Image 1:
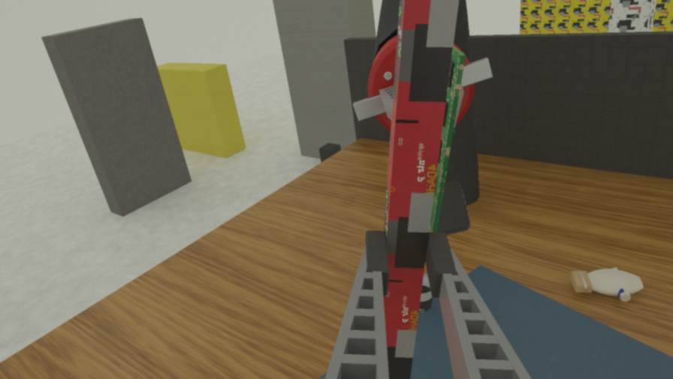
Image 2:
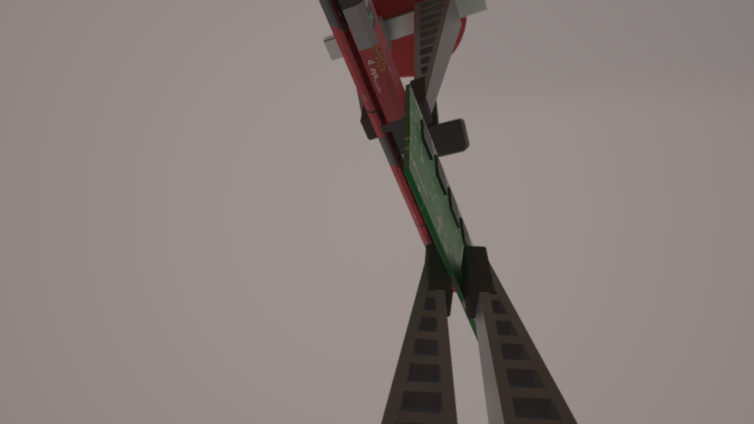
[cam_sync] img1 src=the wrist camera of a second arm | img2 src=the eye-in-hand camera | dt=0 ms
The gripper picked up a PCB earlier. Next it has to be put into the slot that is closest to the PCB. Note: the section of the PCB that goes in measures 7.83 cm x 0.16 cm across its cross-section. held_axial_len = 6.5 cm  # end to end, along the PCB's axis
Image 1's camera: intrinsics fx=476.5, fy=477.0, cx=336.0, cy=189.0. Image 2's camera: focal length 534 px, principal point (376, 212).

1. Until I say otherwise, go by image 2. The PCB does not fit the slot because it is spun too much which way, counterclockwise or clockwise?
counterclockwise

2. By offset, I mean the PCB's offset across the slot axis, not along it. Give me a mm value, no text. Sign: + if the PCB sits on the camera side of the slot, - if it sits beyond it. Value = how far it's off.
21.5

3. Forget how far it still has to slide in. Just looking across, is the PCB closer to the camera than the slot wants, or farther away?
closer

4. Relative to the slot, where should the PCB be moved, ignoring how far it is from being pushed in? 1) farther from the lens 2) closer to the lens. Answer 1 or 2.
1

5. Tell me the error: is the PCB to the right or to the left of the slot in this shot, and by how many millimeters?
To the right, 10.0 millimeters

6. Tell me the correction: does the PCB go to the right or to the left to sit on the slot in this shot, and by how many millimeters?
To the left, 10.0 millimeters

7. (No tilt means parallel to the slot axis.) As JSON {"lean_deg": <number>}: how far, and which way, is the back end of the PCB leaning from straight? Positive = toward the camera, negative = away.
{"lean_deg": 9}

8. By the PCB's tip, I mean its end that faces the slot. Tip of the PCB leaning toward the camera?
No

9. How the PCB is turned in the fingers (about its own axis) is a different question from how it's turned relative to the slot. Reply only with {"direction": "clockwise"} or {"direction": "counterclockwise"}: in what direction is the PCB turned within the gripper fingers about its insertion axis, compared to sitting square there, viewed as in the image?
{"direction": "counterclockwise"}

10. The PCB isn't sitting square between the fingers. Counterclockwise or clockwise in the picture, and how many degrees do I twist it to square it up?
Clockwise, 24°

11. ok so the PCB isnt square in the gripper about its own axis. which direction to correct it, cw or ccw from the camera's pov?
cw
